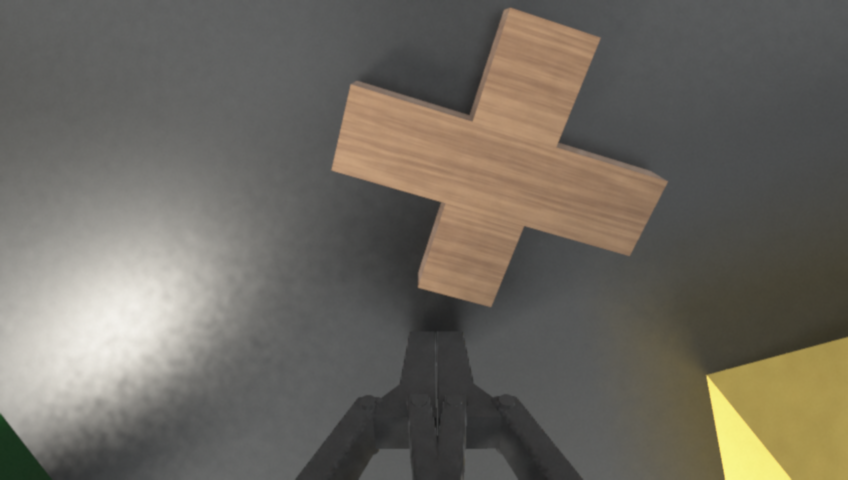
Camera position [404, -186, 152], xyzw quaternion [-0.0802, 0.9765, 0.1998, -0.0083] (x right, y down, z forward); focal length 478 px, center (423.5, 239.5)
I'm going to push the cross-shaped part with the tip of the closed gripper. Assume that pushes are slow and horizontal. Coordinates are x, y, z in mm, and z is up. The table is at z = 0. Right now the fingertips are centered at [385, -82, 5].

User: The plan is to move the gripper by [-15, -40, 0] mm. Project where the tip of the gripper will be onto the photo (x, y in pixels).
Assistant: [500, 255]

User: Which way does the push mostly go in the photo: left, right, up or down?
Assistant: up

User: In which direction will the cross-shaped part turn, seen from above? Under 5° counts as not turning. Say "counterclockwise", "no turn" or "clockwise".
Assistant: counterclockwise

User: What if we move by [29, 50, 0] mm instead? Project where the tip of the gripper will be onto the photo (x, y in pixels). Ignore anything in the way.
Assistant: [343, 436]
